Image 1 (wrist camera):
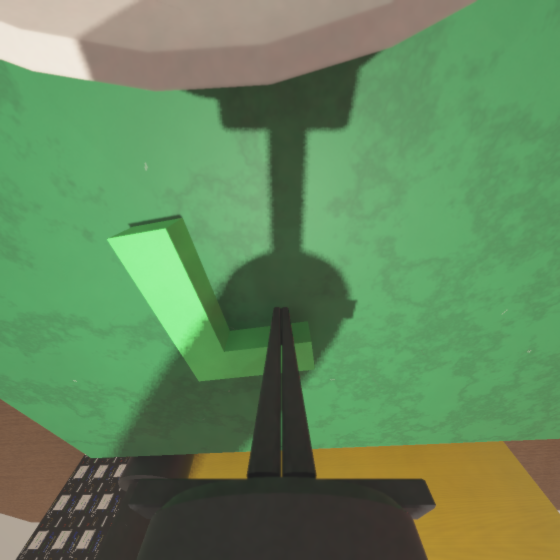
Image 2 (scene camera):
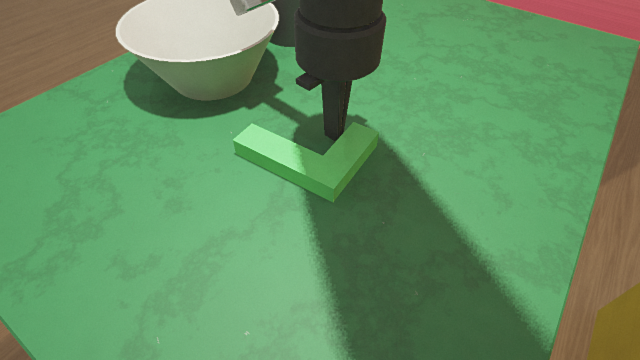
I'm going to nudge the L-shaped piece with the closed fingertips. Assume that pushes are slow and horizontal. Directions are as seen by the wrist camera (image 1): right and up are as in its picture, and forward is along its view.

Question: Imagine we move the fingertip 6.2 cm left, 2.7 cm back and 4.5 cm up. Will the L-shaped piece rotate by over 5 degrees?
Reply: Yes.
